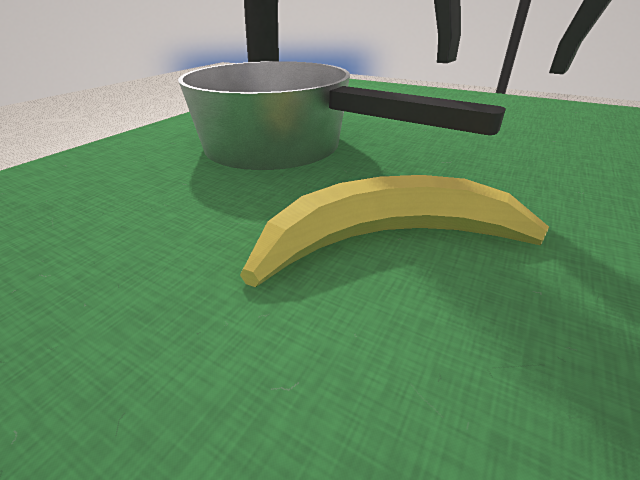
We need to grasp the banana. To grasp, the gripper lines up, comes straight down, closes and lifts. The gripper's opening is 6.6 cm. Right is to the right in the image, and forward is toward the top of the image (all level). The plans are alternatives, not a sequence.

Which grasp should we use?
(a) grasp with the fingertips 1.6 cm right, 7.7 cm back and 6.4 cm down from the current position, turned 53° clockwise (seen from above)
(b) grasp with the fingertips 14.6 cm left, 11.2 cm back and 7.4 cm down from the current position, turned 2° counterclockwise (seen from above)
(b)

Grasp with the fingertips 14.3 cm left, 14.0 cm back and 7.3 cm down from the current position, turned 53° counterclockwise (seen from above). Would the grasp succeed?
No.

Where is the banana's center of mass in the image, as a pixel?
(388, 213)

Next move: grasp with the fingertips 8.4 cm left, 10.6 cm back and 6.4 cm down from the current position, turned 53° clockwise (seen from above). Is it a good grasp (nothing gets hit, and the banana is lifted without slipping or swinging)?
No.

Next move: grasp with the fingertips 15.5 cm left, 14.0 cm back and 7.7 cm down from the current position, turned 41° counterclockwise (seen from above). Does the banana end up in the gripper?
No.

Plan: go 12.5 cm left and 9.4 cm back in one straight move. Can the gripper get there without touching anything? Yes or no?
Yes

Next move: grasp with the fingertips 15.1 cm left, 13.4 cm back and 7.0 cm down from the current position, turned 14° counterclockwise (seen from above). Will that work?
No

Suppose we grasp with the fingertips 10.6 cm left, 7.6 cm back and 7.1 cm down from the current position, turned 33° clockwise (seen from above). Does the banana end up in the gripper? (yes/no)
yes

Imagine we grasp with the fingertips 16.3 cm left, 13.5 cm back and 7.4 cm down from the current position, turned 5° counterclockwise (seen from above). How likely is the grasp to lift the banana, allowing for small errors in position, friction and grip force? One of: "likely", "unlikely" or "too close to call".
unlikely

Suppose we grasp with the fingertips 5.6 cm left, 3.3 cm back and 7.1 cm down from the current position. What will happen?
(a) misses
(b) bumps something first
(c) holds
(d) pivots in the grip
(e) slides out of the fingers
b

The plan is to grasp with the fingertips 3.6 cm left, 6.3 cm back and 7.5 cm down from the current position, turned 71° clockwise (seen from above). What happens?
A finger hits the pan on the way in.

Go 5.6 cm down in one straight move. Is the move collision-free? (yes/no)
yes
